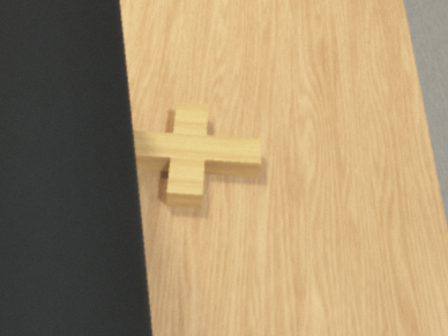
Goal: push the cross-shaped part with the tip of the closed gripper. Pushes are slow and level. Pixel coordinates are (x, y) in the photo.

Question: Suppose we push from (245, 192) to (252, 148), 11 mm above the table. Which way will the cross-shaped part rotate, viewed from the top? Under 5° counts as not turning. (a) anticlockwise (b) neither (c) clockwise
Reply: a
